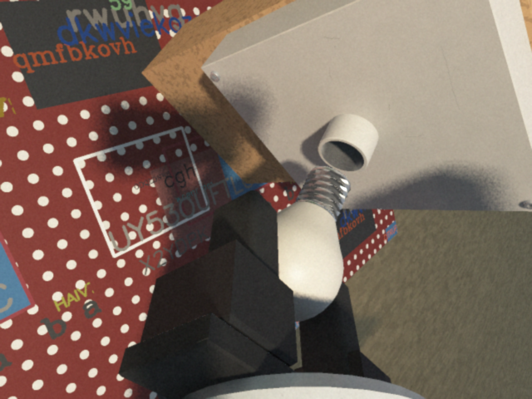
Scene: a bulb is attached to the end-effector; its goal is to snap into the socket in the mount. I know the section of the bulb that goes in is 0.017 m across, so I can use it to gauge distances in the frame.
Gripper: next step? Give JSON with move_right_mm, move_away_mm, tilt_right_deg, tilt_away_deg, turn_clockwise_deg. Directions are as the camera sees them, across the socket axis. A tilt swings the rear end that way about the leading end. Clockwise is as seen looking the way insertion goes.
{"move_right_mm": 0.3, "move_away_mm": 0.3, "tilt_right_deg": 0, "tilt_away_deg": 0, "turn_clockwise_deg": 0}
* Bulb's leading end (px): [330, 179]
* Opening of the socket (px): [342, 156]
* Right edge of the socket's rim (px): [362, 165]
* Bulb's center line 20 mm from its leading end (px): [310, 222]
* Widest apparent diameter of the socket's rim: 45 px
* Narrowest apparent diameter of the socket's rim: 27 px
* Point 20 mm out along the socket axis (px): [323, 196]
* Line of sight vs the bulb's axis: 57.8 deg
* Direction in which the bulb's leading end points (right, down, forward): [0.44, -0.79, 0.43]
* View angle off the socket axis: 54.1 deg
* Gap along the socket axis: 12.1 mm
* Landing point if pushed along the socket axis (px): [341, 155]
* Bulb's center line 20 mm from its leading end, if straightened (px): [310, 222]
